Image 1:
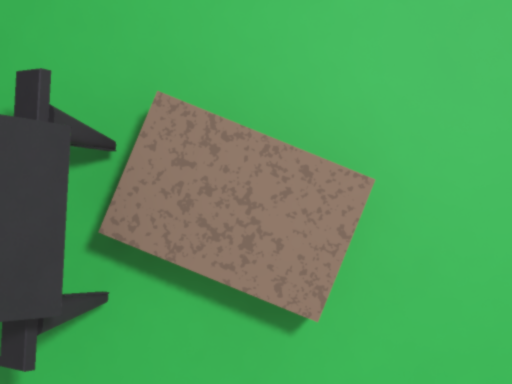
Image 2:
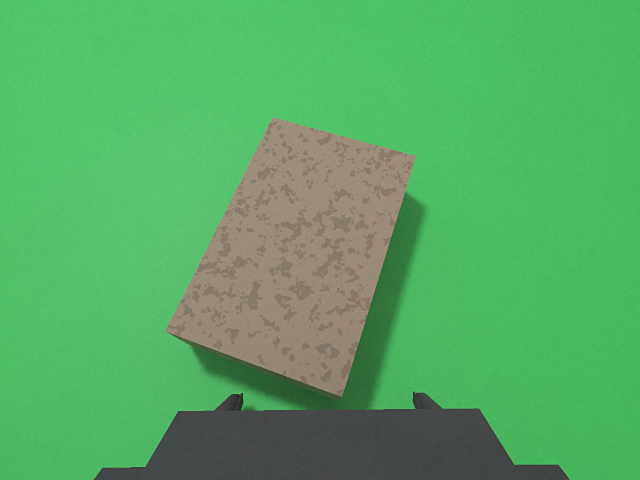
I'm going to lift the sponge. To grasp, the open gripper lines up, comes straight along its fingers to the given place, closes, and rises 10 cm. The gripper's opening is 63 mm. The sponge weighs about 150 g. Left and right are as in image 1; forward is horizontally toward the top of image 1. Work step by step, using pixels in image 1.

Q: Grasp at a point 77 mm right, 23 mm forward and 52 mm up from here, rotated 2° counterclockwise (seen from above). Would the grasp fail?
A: Open fingertips: (284, 244) and (284, 81)
Their height above the table: 61 mm
Way in: clear.
Between the pads: nothing. They close 38 mm short of it.
Answer: Yes.
